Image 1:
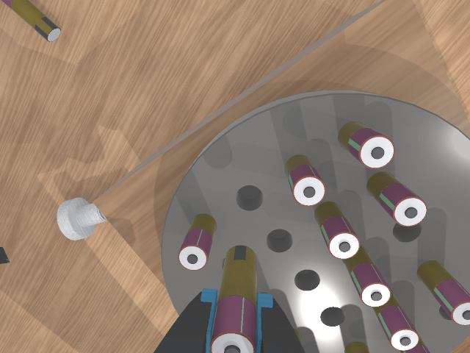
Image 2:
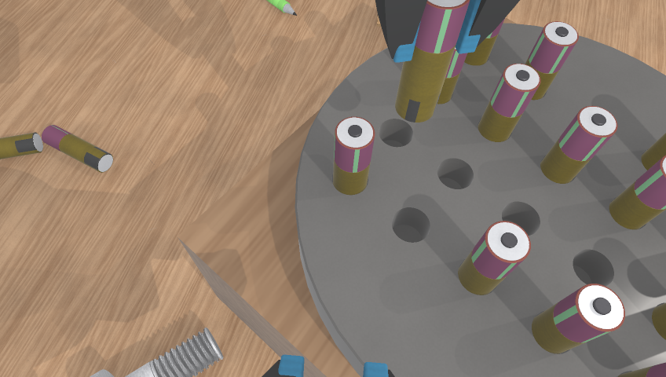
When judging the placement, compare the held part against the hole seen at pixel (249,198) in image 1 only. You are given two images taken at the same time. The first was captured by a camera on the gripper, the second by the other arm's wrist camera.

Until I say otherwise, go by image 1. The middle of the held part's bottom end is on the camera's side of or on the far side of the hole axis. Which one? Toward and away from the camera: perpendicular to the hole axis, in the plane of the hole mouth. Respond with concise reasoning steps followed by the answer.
Image 1: tip at (241, 258), hole at (249, 198)
Image 2: tip at (414, 107), hole at (395, 132)
Let g be the gap along the axis, d the offset away from image 1's camera, and s the offset to the right in image 1
s ≈ -2.2 mm
In image 1 it looks 27.5 mm out along the axis: 0.38 g + 0.92 d + 0.02 s = 27.5
In image 2 it looks 10.3 mm out along the axis: 0.59 g - 0.72 d + 0.36 s = 10.3
Solving: g = 36.8 mm, d = 14.7 mm
Answer: Far side
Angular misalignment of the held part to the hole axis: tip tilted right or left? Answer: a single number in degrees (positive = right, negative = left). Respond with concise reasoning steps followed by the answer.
Tip at (241, 258)
30 mm back along its center line: (236, 304)
If it were straight, that would be at (237, 304)
The difference has a component of 0.6 px left
At about 2.73 px/mm, that's 0.6 / 2.73 = 0.2 mm
Its back end leans asin(0.2 / 30) = 0° that way
Answer: 0
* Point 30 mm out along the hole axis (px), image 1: (248, 223)
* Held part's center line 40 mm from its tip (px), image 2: (437, 19)
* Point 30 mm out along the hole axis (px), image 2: (406, 87)
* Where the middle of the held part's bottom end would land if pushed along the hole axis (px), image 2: (400, 161)
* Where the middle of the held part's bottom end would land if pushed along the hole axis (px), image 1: (243, 221)
